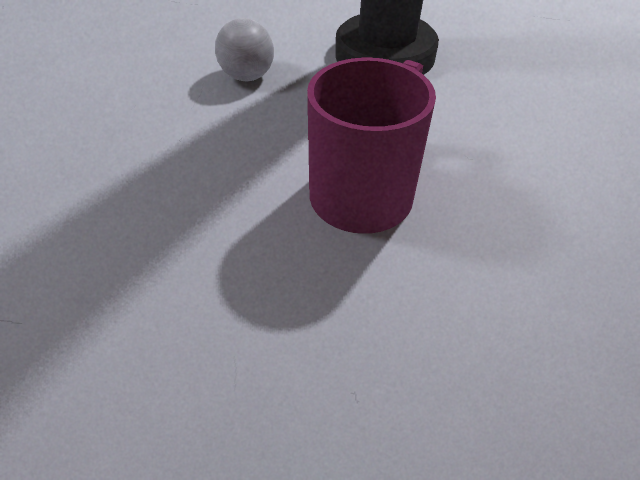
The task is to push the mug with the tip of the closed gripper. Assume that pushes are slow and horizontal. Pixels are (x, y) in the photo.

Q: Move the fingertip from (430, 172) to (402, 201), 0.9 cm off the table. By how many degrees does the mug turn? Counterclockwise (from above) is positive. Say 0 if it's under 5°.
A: -22
